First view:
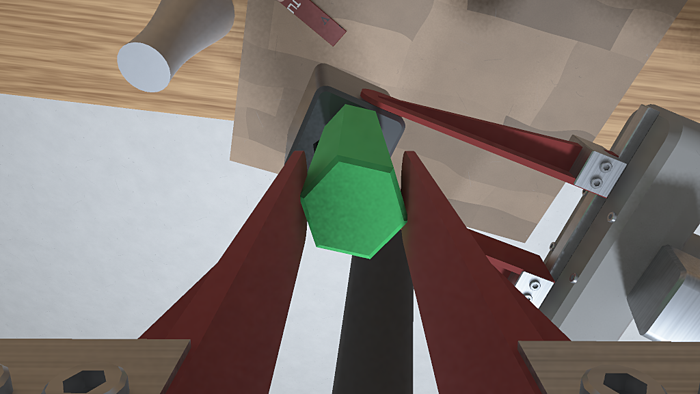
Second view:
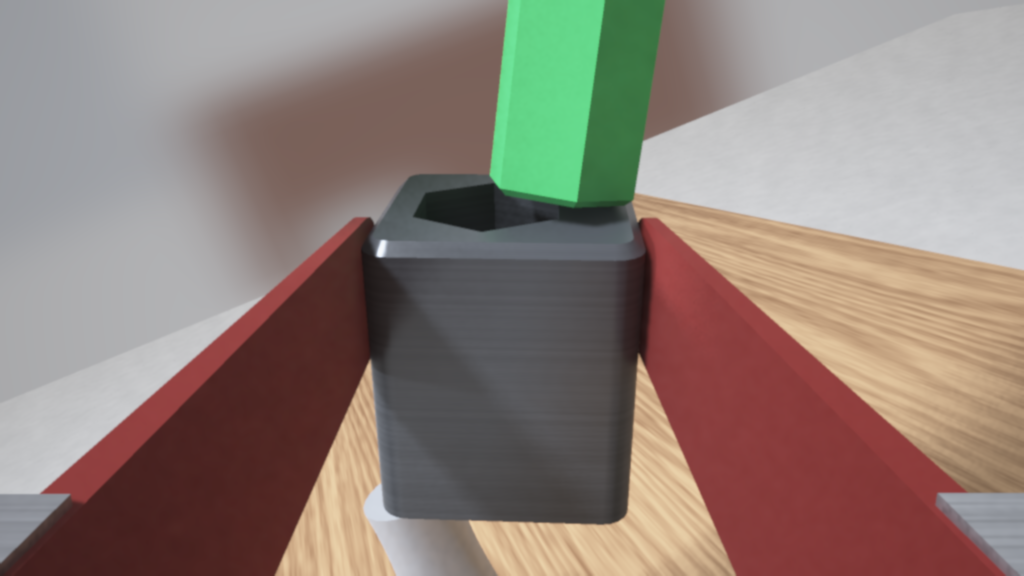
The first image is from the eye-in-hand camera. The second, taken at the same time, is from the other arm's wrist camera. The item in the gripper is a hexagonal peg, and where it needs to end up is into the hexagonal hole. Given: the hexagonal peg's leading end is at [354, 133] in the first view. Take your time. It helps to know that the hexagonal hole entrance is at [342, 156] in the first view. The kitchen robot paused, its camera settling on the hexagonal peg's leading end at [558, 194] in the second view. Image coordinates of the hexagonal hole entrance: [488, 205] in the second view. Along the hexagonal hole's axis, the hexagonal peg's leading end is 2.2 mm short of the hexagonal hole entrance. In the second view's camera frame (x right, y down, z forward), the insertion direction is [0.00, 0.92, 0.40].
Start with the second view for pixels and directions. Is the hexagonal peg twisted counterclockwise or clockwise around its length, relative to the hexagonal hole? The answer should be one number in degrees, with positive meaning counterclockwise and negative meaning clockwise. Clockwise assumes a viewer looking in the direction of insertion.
11.2
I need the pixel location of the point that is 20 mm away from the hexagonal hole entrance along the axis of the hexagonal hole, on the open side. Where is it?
[486, 91]
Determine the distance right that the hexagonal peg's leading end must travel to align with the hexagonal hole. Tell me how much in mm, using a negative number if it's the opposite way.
-12
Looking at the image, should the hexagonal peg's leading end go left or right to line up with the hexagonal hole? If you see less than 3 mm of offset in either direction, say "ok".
left
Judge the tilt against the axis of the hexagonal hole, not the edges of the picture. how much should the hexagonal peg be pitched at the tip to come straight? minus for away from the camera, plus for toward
-7.5°
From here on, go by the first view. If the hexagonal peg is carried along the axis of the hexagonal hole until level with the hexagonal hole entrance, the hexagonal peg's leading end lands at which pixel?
[353, 131]
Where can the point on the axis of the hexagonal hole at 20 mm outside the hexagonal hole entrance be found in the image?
[345, 172]
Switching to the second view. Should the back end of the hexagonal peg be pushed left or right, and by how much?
Left, 6.7°
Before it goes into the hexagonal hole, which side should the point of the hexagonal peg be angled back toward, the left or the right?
It should be angled back toward the right.
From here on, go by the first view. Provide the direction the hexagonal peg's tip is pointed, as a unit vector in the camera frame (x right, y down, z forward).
[0.01, -0.27, 0.96]
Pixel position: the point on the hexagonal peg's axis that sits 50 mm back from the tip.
[354, 155]
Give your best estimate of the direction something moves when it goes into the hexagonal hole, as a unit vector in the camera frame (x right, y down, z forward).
[-0.07, -0.42, 0.91]
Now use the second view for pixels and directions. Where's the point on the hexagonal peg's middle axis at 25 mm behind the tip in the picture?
[578, 47]
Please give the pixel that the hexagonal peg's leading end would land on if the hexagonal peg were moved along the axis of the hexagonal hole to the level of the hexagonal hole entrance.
[558, 205]
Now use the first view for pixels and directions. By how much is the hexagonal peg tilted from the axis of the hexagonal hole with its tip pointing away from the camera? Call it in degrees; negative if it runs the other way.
9.7
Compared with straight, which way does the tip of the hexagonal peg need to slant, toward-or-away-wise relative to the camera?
Toward the camera
